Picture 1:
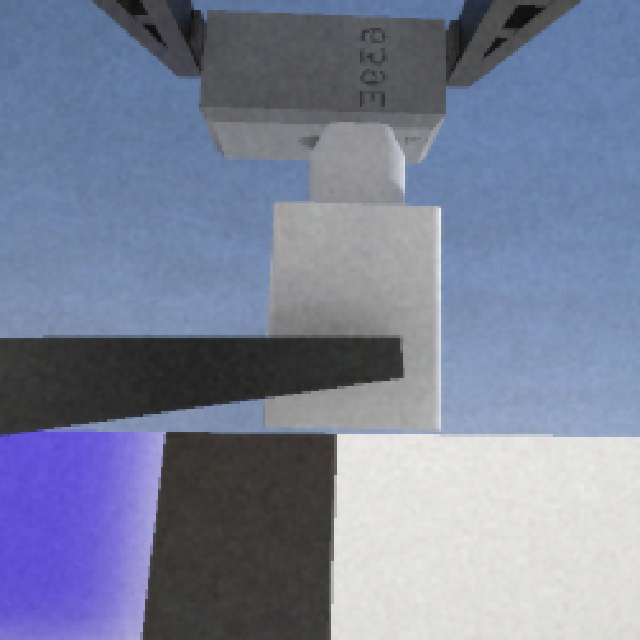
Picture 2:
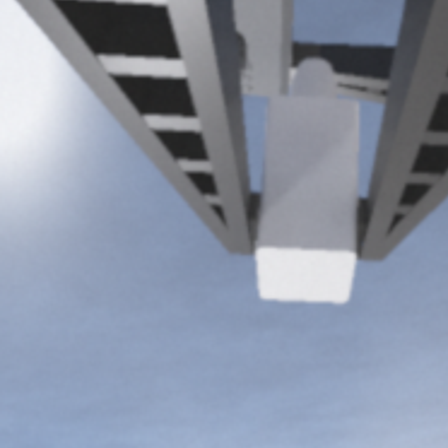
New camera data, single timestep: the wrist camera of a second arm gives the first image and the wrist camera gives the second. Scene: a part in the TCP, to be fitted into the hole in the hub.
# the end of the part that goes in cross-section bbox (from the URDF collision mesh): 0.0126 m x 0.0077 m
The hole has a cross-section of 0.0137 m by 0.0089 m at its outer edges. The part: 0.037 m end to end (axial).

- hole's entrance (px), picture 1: (343, 144)
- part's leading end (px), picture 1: (358, 128)
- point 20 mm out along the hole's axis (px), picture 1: (339, 279)
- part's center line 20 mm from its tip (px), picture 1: (354, 280)
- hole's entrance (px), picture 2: (219, 52)
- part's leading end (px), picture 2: (314, 73)
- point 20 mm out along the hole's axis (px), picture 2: (209, 156)
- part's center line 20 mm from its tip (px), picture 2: (309, 177)
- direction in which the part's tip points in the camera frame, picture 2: [0.02, -0.92, 0.40]
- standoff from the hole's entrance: 1.9 mm
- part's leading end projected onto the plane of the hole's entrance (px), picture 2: (315, 64)
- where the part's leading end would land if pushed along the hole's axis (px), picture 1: (358, 114)
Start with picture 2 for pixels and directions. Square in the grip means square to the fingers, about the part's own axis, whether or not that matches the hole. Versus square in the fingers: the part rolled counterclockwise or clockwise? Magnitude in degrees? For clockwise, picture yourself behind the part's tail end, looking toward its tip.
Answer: 0 degrees
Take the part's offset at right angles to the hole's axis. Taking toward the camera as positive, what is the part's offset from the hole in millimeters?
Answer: -0.8 mm
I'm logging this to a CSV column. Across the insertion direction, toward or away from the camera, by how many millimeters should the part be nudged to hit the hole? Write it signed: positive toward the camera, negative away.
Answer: 0.8
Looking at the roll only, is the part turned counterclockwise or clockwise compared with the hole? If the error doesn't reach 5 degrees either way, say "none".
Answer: none
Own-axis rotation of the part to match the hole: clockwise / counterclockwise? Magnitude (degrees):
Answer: 1 degree clockwise
